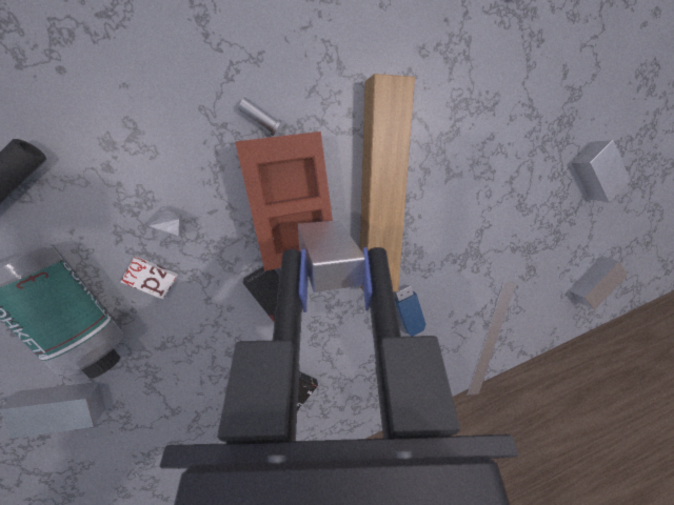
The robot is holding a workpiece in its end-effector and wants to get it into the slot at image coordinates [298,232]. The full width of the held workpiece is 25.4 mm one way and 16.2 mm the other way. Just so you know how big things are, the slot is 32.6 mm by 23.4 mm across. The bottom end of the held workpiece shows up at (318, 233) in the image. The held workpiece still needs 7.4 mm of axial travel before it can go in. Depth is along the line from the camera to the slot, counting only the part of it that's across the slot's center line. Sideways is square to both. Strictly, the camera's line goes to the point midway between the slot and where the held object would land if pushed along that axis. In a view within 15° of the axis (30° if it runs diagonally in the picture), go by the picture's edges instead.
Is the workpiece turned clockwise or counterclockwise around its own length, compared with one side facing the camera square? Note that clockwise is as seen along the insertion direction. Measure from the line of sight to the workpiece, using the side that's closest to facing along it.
clockwise

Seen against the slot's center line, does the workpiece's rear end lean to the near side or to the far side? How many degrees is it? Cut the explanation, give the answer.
10° to the far side

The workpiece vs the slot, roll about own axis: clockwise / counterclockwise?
clockwise
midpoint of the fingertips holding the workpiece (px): (334, 259)
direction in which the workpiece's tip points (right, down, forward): [-0.26, -0.47, 0.85]
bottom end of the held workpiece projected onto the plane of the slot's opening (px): (316, 231)
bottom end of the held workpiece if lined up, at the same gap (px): (300, 235)
